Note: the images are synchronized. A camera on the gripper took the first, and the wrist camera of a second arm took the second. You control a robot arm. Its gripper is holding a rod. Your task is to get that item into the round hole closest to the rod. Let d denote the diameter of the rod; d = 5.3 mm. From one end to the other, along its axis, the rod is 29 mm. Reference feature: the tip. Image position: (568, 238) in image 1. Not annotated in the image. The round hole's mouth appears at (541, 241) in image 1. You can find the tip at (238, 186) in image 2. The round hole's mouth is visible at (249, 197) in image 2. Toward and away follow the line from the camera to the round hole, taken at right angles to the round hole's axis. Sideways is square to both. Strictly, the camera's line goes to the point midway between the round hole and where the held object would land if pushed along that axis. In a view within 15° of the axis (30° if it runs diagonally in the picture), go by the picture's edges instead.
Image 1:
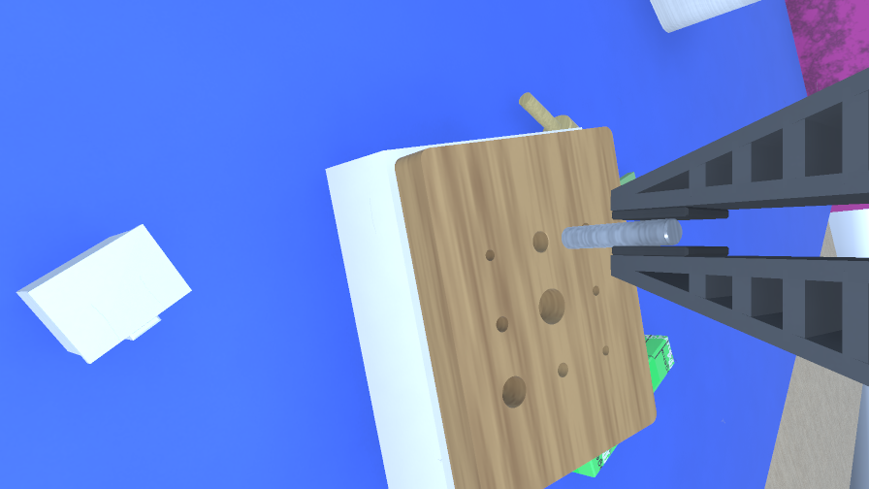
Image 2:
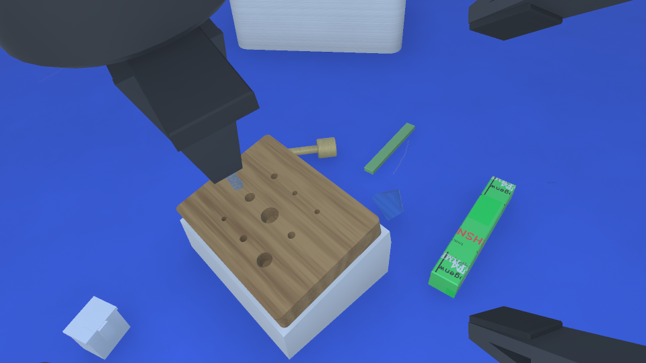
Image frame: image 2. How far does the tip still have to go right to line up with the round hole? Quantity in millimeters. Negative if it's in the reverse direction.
1.9
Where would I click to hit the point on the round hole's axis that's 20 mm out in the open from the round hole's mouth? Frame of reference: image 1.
(602, 238)
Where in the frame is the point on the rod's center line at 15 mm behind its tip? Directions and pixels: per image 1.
(617, 235)
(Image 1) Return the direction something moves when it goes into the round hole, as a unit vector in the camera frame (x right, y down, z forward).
[-0.53, 0.04, 0.85]
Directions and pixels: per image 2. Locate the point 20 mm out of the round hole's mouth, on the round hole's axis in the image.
(236, 174)
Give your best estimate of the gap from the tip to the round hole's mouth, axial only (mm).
11.4
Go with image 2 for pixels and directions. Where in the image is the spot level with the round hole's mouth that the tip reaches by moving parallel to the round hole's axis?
(246, 198)
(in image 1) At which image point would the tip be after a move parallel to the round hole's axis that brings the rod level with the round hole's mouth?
(535, 240)
